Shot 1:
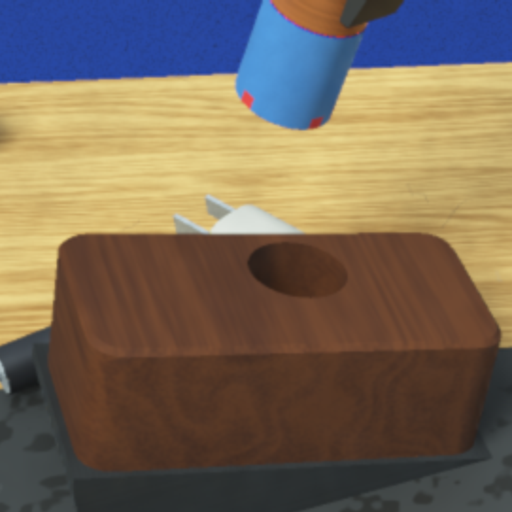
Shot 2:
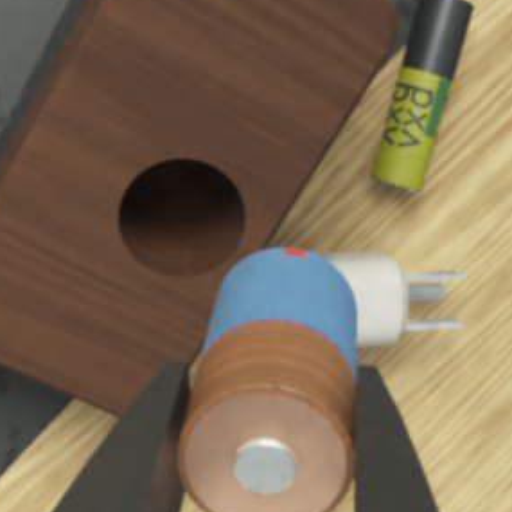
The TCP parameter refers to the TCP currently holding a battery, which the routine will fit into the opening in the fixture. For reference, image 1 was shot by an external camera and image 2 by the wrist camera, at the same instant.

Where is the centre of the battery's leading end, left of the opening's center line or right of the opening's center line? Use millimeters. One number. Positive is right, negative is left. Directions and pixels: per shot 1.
-11.2
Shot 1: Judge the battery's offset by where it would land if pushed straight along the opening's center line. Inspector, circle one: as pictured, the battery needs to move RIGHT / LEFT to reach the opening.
Right
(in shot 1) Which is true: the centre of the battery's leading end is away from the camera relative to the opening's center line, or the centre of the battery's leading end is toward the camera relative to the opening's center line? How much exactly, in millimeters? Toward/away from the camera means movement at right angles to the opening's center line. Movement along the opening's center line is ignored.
away, 12.5 mm
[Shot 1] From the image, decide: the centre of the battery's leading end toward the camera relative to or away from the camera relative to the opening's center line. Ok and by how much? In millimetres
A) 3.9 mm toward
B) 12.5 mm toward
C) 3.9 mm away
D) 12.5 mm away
D
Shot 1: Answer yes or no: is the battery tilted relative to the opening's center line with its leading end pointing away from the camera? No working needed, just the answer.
yes
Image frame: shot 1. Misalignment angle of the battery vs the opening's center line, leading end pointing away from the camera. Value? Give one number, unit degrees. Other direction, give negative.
6
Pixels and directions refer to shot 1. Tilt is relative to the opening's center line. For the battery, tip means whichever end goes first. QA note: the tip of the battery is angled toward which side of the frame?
Left
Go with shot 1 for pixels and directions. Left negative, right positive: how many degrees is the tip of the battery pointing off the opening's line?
-9°
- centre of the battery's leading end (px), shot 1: [283, 98]
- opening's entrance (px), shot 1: [297, 269]
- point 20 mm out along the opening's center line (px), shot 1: [309, 204]
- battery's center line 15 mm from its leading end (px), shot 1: [300, 51]
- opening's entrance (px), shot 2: [182, 219]
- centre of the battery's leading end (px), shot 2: [286, 312]
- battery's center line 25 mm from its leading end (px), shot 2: [277, 379]
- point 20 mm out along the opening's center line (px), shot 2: [188, 255]
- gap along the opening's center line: 42.2 mm
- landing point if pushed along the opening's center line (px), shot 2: [260, 229]
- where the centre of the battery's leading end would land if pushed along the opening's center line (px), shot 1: [260, 237]
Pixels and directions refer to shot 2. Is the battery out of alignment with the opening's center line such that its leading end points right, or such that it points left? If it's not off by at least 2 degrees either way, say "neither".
right
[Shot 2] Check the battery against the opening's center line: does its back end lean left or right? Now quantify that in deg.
left, 11 degrees
